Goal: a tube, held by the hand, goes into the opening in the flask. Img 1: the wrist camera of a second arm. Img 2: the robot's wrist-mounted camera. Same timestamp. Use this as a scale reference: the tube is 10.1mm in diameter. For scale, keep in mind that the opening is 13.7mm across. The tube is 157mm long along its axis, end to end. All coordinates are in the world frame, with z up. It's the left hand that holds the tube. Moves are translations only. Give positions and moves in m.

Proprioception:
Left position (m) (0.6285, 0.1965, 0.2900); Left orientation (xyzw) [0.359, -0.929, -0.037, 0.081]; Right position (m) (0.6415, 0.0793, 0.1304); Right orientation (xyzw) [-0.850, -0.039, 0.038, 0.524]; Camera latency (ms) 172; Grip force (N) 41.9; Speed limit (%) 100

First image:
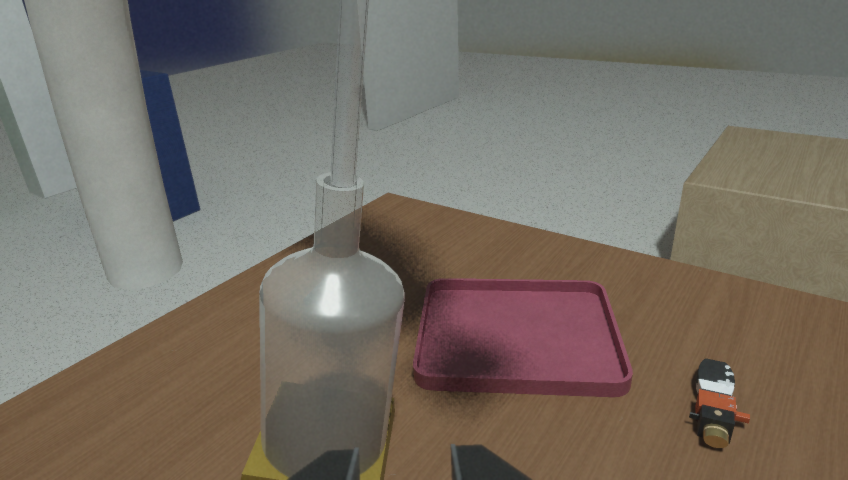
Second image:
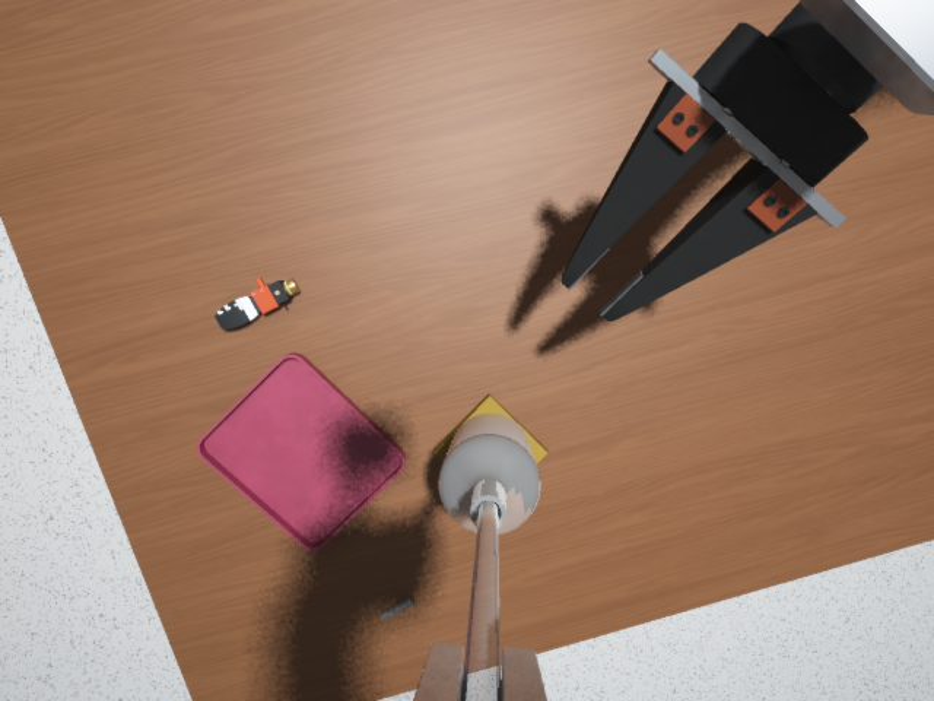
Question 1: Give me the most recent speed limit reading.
100%
